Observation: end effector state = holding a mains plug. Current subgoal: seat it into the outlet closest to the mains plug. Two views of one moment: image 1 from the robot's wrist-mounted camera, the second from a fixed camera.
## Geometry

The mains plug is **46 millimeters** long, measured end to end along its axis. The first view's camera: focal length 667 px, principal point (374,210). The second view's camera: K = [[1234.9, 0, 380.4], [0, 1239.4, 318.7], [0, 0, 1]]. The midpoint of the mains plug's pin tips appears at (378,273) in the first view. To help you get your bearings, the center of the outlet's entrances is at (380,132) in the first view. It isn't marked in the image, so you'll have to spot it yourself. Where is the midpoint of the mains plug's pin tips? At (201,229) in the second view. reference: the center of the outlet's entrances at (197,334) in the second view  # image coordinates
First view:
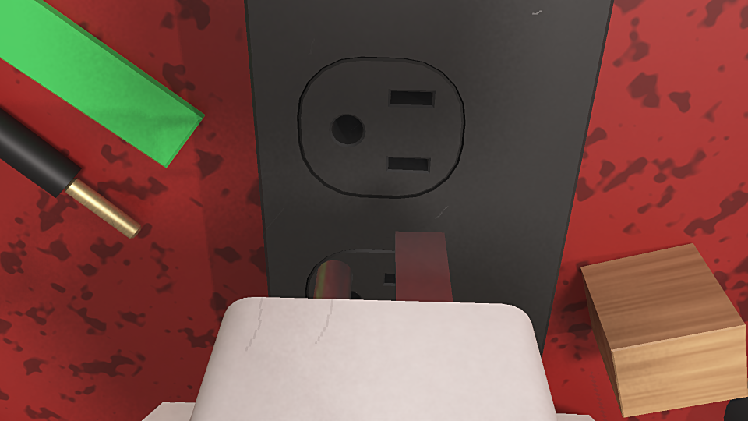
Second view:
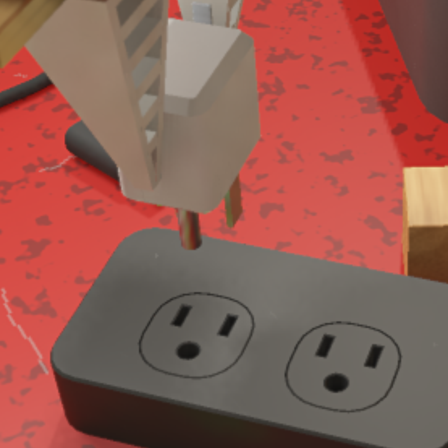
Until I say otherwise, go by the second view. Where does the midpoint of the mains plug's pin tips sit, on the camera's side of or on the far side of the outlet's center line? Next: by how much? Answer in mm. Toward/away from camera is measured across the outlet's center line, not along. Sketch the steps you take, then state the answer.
The second view: tip at (201,229), outlet at (197,334)
The first view: tip at (378,273), outlet at (380,132)
Let g be the gap along the axis, d the offset away from the second view's camera, and s the offset to the right in the second view
s ≈ 4.6 mm
In the second view it looks 23.9 mm out along the axis: 0.7 g + 0.71 d - 0.01 s = 23.9
In the first view it looks 18.8 mm out along the axis: 0.42 g - 0.46 d + 0.78 s = 18.8
Solving: g = 35.2 mm, d = -1.0 mm
Answer: 1.0 mm to the camera's side

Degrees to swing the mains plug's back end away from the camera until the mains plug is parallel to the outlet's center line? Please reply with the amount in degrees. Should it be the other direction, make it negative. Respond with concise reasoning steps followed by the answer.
Tip at (201,229)
30 mm back along its center line: (188,121)
If it were straight, that would be at (187,123)
The difference has a component of 1.7 px away from the camera
At about 2.77 px/mm, that's 1.7 / 2.77 = 0.6 mm
Its back end leans asin(0.6 / 30) = 1° that way, so its tip points towards the camera
Answer: -1

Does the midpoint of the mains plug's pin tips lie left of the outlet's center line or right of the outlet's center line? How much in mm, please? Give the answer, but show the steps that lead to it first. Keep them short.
Tip at (201,229), outlet at (197,334)
Gap along the axis ≈ 35.2 mm
Pushed straight in, it lands at (215,334)
Its miss has a component of 18.3 px right
Scale that way ≈ 4.0 px/mm
Offset = 18.3 / 4.0 = 4.6 mm
Answer: 4.6 mm right
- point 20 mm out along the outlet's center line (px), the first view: (375,188)
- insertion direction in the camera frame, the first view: [0.04, -0.52, 0.85]
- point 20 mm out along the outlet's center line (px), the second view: (188,276)
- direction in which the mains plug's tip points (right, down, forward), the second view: [-0.01, 0.72, 0.70]
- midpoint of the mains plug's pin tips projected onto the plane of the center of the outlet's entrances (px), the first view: (386,155)
